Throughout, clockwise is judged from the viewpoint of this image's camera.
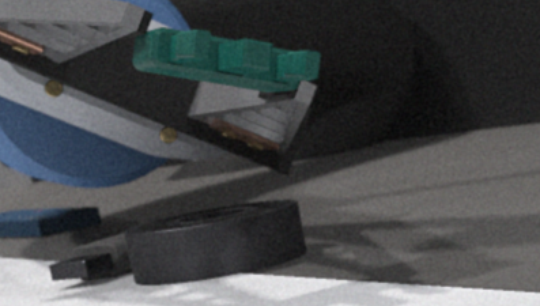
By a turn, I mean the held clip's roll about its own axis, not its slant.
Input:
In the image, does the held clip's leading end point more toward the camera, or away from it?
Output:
toward
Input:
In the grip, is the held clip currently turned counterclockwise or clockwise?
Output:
counterclockwise
